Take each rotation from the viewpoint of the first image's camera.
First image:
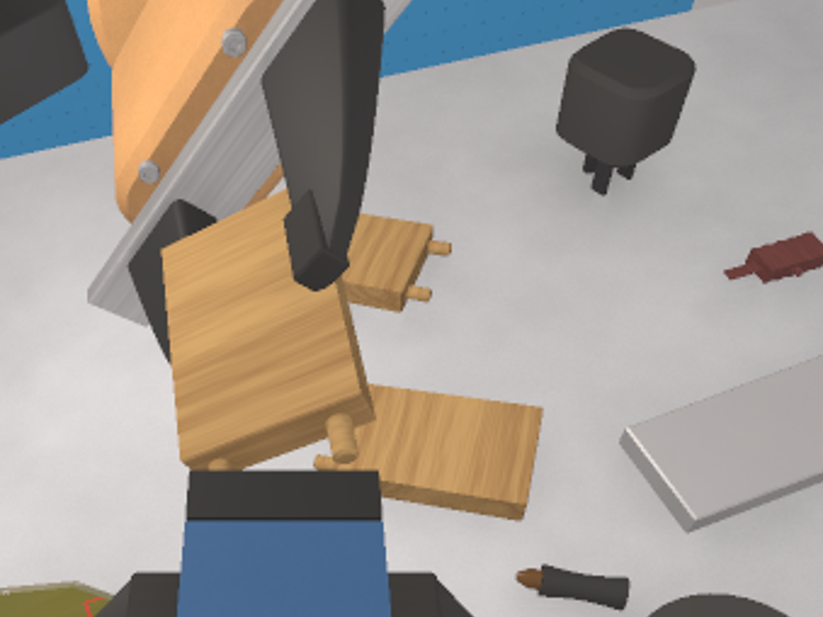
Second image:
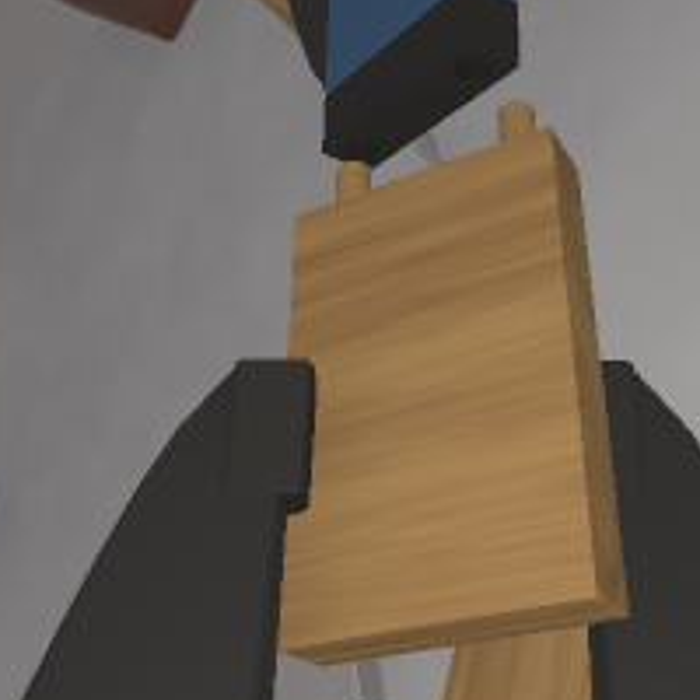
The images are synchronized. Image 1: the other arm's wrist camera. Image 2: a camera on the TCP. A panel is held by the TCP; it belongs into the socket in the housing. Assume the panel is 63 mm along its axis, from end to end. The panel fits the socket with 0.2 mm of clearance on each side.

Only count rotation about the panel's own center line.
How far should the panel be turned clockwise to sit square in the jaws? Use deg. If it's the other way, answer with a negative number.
-28
